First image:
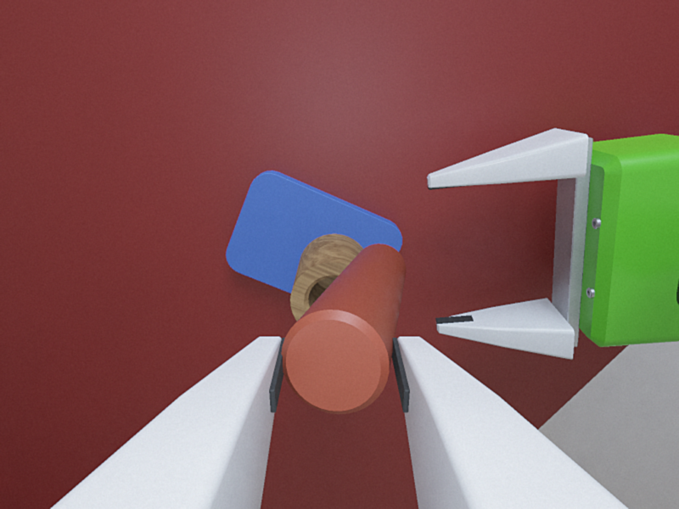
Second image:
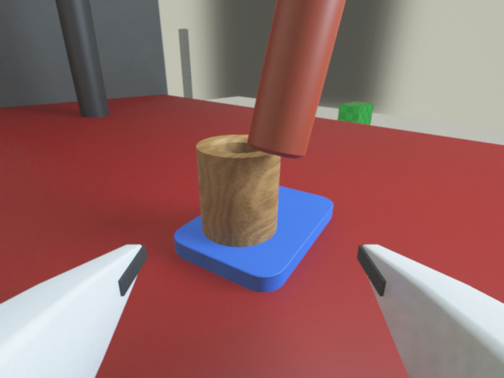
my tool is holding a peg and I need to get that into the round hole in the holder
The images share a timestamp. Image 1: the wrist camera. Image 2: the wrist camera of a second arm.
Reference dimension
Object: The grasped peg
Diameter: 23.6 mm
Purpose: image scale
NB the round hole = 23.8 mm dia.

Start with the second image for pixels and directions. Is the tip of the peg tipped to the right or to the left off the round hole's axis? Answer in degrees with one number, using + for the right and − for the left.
-11
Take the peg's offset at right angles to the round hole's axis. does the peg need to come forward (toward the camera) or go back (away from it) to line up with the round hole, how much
back, 23.3 mm
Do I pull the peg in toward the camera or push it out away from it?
Push it out away from the camera, 23.3 mm.
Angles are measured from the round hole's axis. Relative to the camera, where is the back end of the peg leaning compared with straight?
Away from the camera
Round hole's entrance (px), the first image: [333, 302]
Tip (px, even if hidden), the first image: [379, 268]
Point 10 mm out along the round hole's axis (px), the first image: [332, 312]
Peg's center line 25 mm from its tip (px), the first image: [373, 281]
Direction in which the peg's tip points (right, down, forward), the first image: [0.19, -0.16, 0.97]
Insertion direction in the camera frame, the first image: [0.00, -0.34, 0.94]
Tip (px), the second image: [275, 152]
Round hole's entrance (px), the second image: [239, 144]
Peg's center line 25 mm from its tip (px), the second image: [290, 87]
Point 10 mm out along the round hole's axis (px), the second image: [238, 123]
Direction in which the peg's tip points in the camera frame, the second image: [-0.21, 0.95, 0.25]
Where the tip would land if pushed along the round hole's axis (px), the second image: [274, 160]
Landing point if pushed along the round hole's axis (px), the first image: [379, 266]
